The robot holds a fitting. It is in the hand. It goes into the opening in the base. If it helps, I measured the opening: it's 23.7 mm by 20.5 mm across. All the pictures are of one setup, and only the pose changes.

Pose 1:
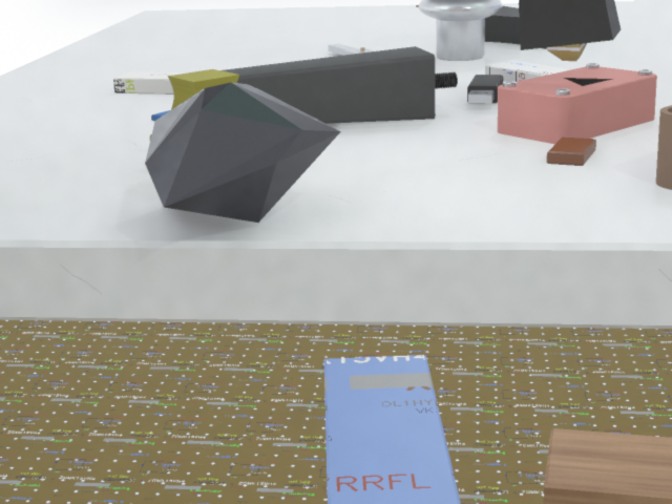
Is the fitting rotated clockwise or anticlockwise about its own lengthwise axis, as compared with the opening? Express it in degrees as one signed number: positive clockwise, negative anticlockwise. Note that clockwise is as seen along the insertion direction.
-26

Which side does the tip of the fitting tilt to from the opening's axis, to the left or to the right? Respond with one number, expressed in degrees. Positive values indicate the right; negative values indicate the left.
9

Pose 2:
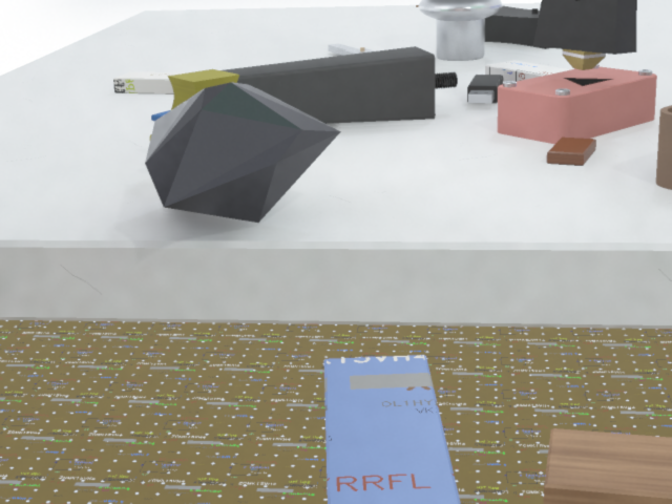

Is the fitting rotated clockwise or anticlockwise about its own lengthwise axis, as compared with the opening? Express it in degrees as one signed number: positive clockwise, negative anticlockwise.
-7

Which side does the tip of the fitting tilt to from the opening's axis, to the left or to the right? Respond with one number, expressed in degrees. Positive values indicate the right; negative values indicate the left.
-3

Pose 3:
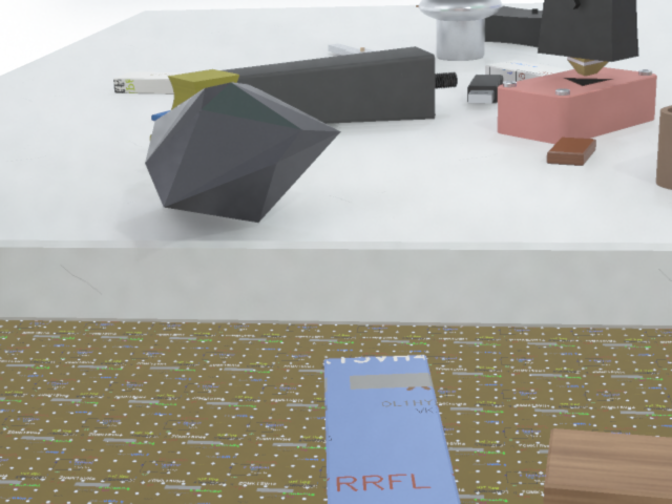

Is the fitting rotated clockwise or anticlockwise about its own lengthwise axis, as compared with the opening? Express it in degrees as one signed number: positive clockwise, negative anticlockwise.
0

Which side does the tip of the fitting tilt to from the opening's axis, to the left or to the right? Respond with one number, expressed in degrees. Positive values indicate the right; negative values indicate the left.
0

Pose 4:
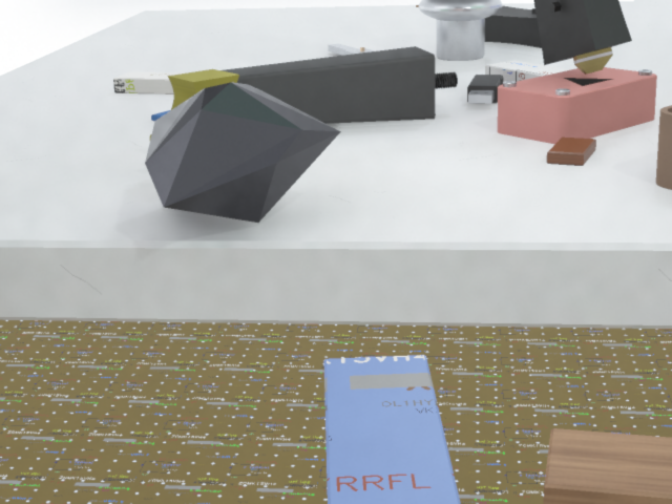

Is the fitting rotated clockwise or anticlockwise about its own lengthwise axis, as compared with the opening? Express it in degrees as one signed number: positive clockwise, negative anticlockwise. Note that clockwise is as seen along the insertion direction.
16

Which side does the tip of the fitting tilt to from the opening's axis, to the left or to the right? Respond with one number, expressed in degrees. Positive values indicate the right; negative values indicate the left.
15

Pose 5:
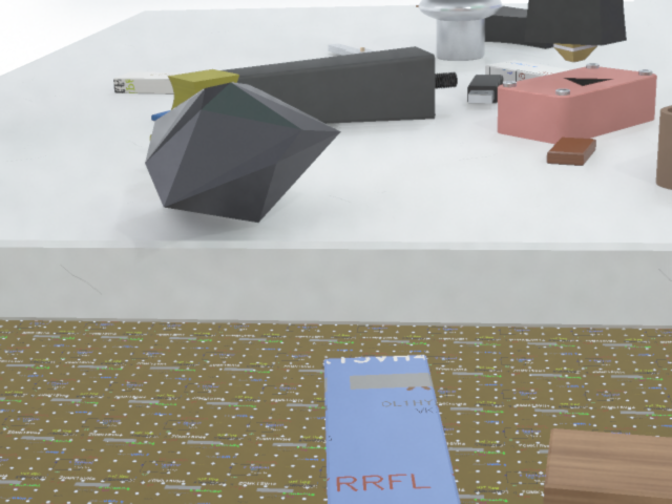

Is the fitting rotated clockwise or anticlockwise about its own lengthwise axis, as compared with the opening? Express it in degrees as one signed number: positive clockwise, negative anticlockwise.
-3

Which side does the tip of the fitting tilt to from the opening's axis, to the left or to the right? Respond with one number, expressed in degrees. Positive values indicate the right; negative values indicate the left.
2

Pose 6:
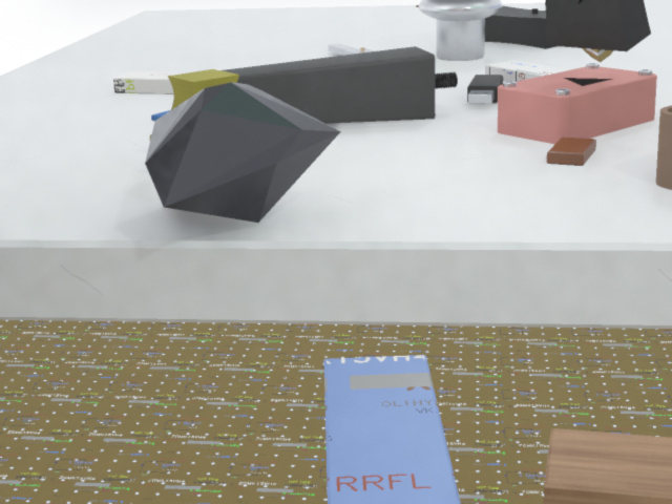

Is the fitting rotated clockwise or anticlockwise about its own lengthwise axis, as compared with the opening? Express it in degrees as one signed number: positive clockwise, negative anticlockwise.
-3

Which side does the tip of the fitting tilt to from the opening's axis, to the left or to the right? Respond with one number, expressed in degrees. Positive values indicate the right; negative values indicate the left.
9

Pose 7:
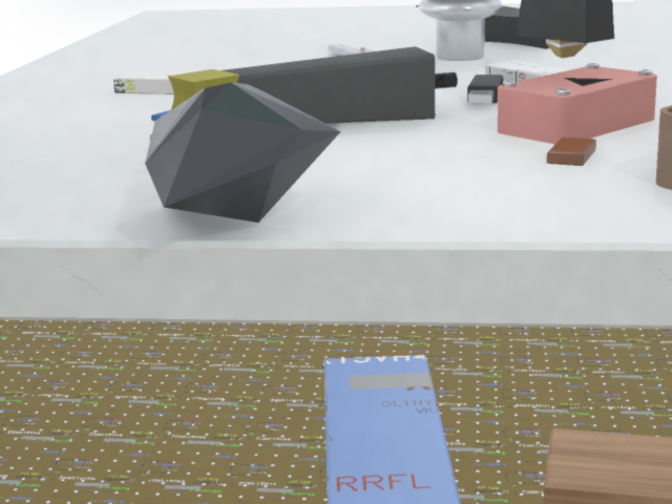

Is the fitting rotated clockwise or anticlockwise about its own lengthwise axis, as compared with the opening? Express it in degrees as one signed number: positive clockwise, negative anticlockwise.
3

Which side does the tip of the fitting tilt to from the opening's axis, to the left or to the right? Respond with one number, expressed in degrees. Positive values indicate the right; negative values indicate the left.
0

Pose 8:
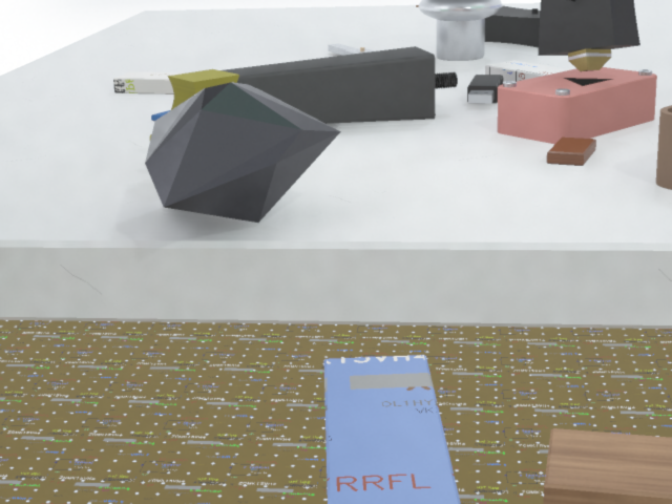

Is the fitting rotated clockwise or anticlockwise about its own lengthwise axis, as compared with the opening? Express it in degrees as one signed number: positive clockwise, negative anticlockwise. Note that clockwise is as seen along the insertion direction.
-2

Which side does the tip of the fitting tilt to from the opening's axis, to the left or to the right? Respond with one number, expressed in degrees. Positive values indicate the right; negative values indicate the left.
5
